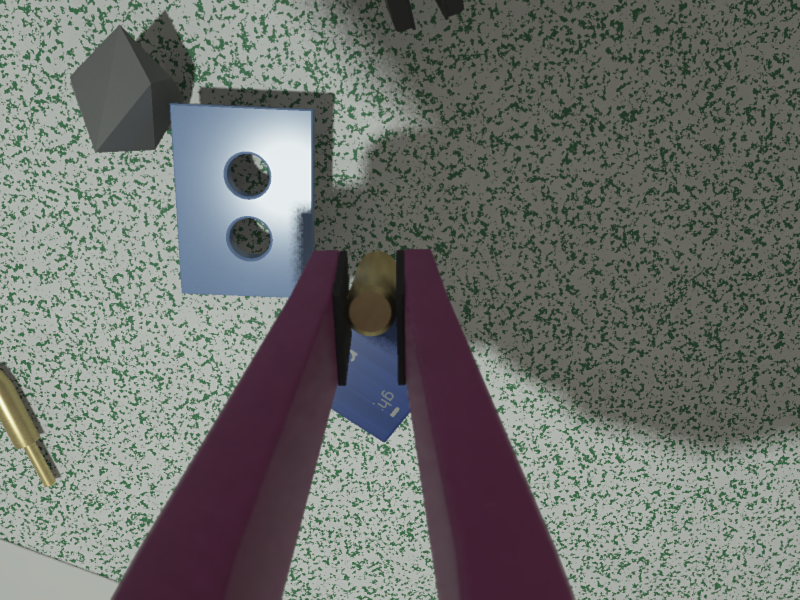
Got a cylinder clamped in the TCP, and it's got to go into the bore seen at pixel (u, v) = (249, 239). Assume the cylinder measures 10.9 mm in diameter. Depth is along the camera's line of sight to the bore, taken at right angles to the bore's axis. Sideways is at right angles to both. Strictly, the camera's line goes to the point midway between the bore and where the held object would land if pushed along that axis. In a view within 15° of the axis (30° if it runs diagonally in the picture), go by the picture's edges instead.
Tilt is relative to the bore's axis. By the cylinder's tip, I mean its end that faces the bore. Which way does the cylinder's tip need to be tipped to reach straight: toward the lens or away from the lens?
Toward the lens, by 5°.
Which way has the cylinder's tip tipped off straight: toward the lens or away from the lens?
Away from the lens, by 5°.
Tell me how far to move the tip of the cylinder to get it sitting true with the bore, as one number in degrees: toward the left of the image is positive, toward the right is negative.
3°
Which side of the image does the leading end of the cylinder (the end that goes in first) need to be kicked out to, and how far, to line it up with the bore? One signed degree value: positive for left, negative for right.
3°
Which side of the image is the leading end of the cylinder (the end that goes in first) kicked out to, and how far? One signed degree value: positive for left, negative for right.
-3°
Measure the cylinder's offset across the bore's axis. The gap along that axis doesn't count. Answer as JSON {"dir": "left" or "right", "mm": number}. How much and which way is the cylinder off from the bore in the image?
{"dir": "right", "mm": 36.0}
